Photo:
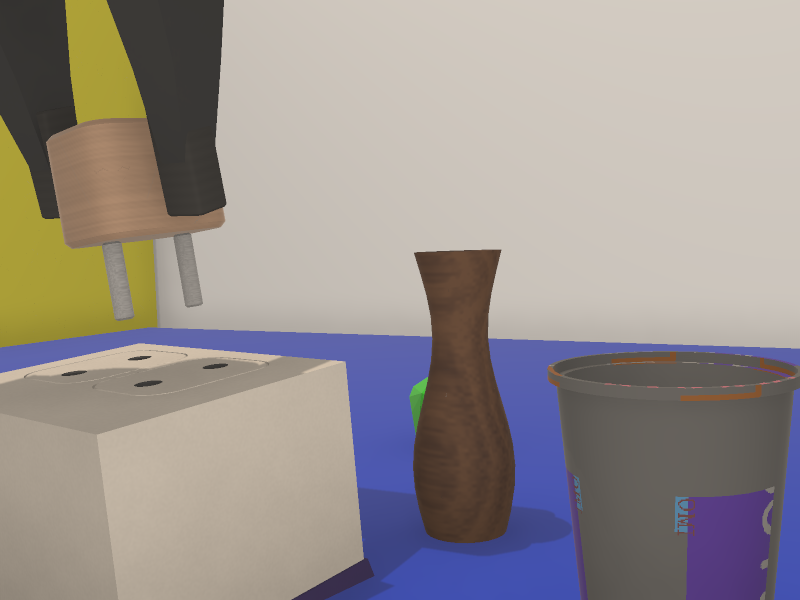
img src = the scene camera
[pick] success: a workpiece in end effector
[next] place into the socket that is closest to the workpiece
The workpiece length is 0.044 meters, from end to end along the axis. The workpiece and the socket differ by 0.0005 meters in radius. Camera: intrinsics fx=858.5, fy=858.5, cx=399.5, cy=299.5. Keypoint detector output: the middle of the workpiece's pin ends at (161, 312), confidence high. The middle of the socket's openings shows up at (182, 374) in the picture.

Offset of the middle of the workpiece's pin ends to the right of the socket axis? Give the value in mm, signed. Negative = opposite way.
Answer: -3

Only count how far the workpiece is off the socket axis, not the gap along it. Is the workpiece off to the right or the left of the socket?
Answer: It's off to the left.

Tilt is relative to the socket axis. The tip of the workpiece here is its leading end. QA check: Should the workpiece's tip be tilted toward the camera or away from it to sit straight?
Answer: The tip should be tilted 4.0° away from the camera.

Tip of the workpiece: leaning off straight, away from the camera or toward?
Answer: Toward

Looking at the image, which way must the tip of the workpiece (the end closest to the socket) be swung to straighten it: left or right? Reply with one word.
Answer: left

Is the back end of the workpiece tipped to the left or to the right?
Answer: left

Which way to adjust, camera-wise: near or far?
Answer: Near.

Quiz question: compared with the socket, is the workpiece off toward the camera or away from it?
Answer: Away from it

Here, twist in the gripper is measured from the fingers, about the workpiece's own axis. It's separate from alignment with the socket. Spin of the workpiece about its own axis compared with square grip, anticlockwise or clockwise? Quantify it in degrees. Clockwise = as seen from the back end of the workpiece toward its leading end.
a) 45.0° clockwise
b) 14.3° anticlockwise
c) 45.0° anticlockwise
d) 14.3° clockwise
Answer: d

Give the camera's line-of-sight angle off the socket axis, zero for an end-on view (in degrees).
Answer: 79.4°

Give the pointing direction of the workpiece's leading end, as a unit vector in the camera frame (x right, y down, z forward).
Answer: [0.15, 0.99, 0.07]

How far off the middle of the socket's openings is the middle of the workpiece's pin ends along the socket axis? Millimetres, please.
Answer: 15 mm

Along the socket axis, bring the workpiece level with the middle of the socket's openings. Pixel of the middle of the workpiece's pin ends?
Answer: (168, 373)

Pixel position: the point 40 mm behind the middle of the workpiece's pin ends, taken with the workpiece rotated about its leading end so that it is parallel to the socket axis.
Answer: (140, 142)

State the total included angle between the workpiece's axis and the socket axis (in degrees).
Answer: 5.1°
